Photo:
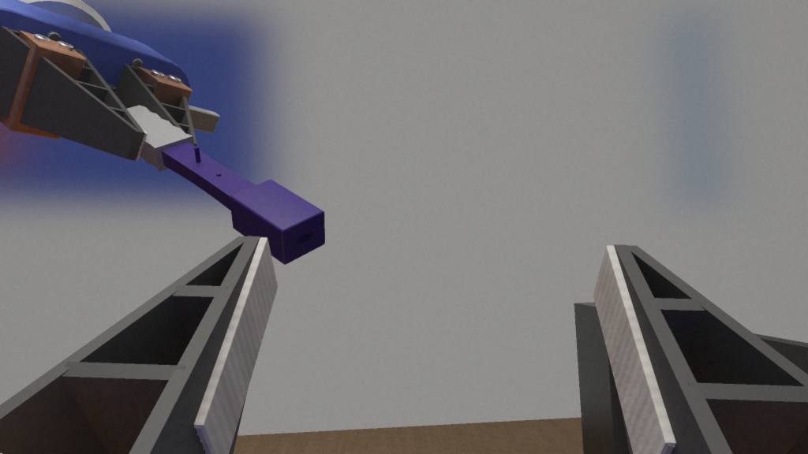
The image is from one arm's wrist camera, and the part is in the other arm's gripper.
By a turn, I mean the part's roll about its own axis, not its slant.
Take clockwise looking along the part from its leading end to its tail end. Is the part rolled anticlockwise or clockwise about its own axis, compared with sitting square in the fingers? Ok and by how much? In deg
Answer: 29 degrees anticlockwise
